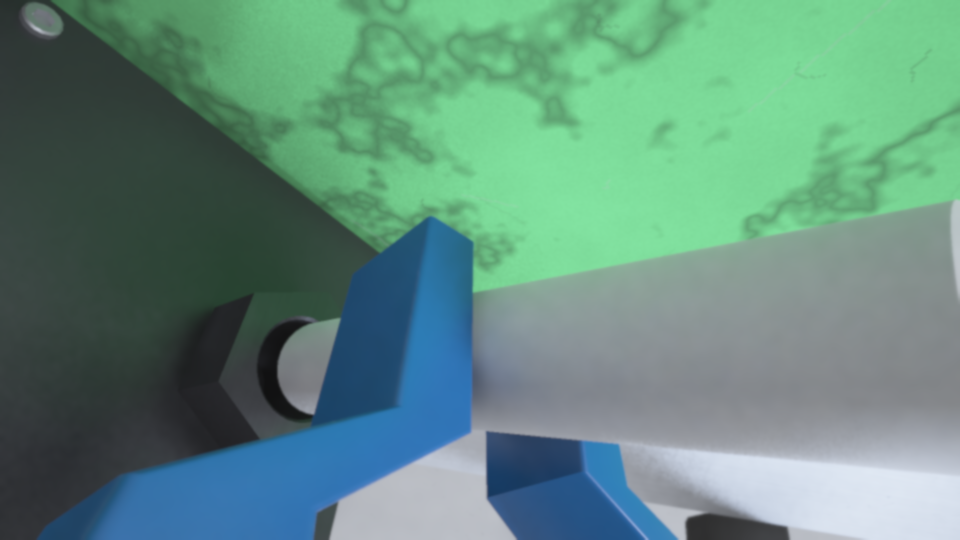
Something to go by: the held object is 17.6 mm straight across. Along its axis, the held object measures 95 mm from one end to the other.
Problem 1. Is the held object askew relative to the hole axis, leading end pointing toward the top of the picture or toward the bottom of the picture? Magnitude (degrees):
4° up
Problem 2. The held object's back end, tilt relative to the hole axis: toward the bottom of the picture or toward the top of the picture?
down
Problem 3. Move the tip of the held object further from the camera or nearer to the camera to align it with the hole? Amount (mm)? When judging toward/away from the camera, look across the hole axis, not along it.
0.7 mm nearer
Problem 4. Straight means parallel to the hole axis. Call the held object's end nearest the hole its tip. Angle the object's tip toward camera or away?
toward
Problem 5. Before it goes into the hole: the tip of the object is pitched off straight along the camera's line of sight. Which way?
Away from the lens
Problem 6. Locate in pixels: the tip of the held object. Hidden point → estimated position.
[323, 367]
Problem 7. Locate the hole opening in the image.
[304, 368]
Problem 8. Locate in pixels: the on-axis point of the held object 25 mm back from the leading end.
[392, 364]
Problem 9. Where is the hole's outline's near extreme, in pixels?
[260, 377]
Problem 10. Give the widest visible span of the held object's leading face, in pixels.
93
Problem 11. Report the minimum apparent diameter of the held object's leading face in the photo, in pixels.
85
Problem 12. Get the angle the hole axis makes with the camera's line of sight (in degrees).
38
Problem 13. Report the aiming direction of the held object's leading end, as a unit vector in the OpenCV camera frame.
[-0.66, 0.16, 0.73]
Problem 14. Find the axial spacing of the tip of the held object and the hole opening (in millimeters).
4.5
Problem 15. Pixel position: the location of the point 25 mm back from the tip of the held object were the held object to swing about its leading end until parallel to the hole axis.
[420, 346]
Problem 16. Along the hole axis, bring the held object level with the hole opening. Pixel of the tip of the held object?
[308, 370]
